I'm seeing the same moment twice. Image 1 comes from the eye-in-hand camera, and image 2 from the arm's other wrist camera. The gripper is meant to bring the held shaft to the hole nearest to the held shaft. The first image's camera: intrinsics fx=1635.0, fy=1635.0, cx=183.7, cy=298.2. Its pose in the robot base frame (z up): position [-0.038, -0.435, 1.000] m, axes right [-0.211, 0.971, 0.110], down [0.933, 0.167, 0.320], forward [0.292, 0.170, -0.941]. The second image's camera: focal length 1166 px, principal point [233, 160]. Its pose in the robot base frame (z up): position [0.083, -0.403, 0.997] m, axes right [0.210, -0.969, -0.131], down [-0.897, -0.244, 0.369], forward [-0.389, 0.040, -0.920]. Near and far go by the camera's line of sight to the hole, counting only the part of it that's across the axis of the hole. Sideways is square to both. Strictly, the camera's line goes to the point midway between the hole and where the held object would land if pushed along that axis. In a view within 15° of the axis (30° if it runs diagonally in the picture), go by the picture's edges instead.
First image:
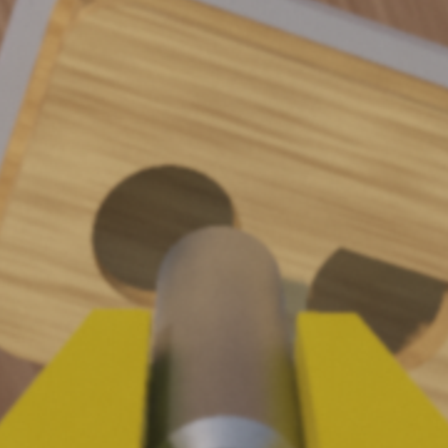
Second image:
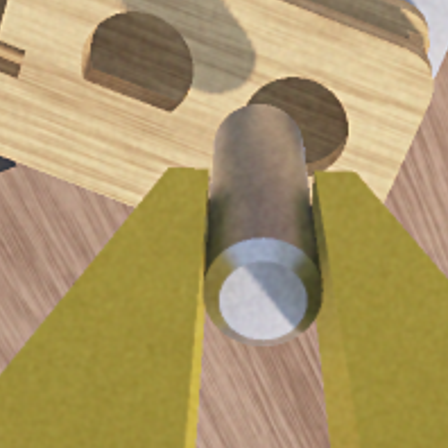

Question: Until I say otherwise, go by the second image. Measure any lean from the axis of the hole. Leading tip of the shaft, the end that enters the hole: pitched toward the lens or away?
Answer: Away

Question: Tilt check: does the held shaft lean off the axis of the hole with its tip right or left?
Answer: Left

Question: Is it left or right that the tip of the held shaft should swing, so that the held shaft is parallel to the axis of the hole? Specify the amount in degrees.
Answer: Right, 6.4°

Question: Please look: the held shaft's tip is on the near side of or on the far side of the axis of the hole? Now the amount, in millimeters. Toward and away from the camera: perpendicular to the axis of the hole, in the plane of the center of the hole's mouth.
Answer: 0 mm

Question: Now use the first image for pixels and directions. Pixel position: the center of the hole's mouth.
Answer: [166, 238]

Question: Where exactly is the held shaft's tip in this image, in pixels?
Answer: [219, 279]

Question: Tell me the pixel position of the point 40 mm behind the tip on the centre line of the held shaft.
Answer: [223, 426]

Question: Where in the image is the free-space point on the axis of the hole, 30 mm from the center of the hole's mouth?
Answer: [195, 320]

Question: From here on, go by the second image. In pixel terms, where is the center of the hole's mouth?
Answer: [294, 128]

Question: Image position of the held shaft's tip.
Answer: [258, 142]

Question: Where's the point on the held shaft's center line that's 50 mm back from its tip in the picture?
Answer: [262, 280]

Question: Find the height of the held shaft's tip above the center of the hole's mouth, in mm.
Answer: 12 mm

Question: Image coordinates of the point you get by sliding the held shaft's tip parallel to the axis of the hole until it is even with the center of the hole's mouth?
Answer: [266, 117]

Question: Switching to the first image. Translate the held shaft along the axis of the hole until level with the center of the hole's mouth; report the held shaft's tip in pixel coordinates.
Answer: [206, 250]
